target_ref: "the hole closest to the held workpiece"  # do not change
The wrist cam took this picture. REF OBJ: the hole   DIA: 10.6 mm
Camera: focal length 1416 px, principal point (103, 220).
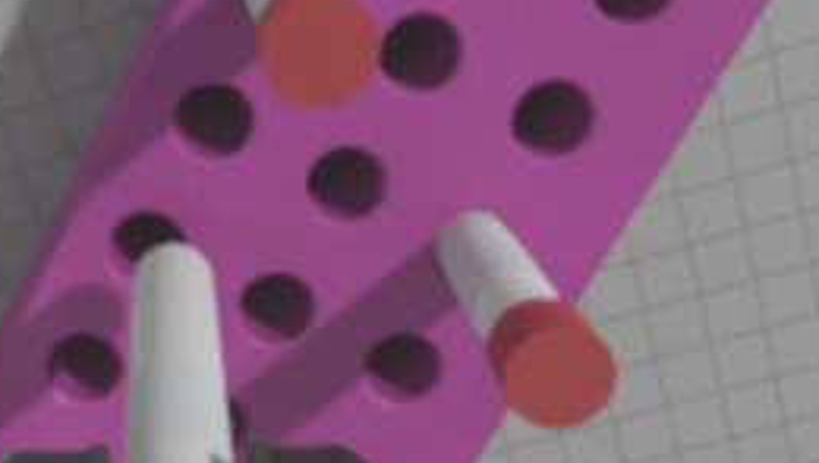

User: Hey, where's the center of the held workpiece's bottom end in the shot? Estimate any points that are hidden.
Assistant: (173, 278)

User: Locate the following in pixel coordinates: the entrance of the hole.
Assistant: (146, 250)

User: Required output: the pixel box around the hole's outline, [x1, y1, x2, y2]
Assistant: [107, 213, 184, 286]

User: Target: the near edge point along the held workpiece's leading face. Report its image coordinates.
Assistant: (173, 245)

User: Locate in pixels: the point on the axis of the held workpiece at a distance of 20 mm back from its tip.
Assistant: (174, 337)

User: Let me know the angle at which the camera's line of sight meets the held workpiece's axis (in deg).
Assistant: 20

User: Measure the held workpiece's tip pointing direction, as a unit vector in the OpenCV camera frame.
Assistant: [0.04, -0.30, 0.95]

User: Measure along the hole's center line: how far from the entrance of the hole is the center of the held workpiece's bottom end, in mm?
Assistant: 11.7 mm

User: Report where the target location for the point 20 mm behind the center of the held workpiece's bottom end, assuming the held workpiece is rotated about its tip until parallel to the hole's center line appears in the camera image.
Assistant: (175, 337)

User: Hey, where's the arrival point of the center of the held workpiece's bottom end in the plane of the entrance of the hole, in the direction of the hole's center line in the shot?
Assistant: (172, 249)

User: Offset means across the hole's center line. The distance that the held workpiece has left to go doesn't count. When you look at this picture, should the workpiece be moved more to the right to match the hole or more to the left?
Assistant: left

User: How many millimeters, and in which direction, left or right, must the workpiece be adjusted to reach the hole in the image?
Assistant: 3.6 mm, left
